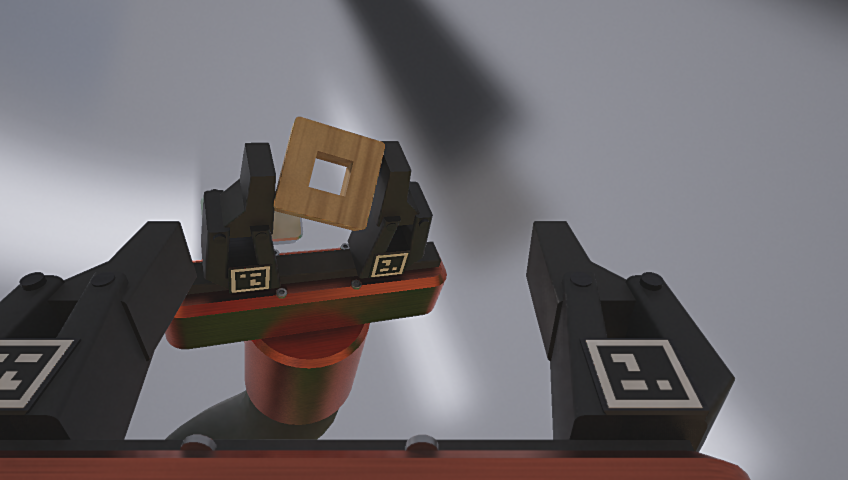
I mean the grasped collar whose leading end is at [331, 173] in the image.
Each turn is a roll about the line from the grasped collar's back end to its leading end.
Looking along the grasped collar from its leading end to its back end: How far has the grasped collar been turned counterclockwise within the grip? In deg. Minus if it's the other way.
-18
